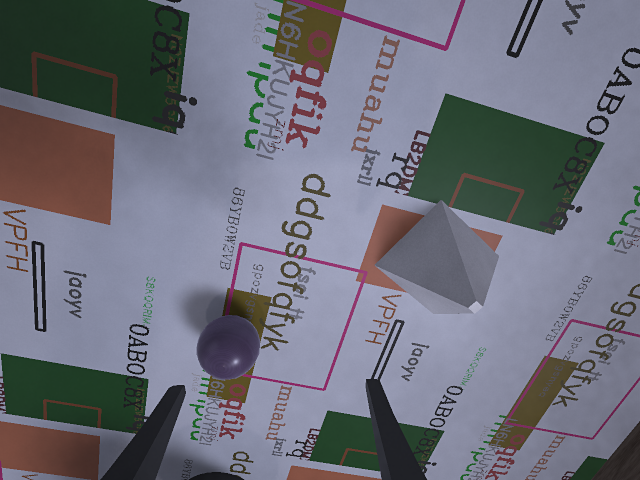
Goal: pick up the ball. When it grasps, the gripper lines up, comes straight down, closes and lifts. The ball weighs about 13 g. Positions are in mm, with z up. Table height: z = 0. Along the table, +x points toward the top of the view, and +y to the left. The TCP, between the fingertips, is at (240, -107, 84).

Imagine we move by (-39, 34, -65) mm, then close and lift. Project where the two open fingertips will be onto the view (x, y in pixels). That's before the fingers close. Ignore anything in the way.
(173, 352) and (283, 349)

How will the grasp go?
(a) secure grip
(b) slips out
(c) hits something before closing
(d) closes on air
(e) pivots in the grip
a
